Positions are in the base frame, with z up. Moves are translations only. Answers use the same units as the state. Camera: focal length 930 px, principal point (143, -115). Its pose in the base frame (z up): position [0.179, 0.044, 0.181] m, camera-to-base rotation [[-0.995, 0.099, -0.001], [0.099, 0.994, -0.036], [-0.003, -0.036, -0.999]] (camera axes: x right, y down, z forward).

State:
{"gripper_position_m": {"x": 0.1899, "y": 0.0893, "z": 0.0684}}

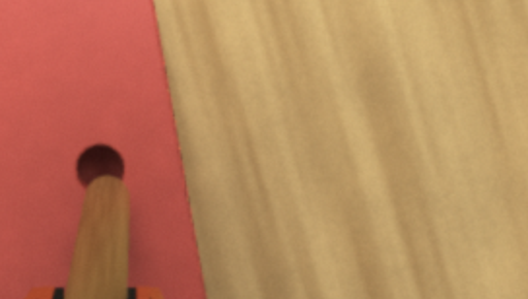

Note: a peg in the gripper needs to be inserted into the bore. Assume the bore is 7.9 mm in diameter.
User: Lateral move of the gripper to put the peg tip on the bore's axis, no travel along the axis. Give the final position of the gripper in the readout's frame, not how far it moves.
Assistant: {"x": 0.1906, "y": 0.0845, "z": 0.0684}
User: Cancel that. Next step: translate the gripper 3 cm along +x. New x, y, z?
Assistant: {"x": 0.2199, "y": 0.0893, "z": 0.0684}
